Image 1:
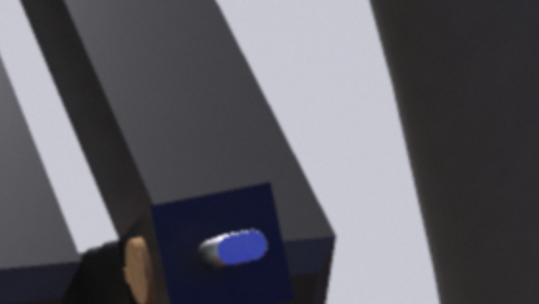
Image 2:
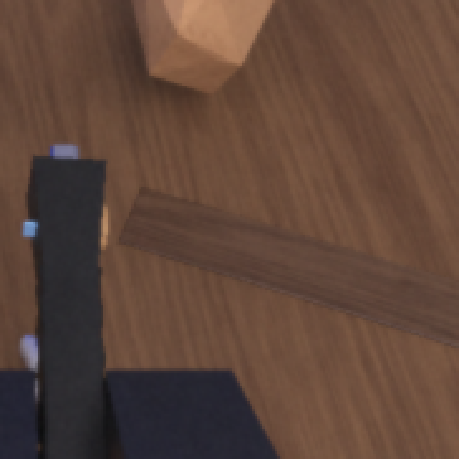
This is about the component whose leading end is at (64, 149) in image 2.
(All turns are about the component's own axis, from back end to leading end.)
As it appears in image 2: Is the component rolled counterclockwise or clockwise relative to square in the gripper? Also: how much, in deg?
Clockwise, 6 degrees
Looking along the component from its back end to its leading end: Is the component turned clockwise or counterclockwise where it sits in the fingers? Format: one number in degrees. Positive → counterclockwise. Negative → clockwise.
-6
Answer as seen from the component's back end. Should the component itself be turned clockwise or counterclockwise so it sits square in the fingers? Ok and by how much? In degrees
Counterclockwise, 6 degrees
